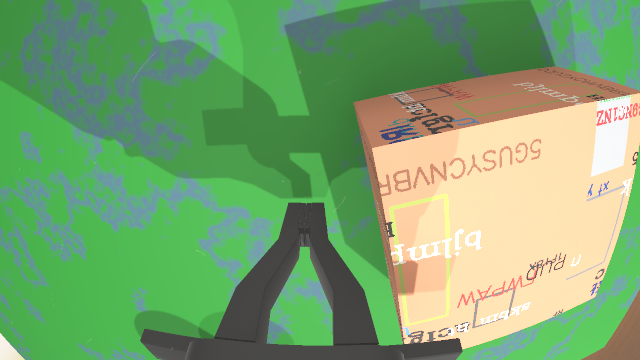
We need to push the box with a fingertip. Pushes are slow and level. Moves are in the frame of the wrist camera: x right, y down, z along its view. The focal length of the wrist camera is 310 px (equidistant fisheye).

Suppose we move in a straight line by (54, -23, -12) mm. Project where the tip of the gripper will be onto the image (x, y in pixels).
(420, 166)

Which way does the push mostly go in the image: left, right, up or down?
right

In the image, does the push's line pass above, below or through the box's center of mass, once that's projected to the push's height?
Above it

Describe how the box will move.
It slides, and turns clockwise by about 15° (seen from above).
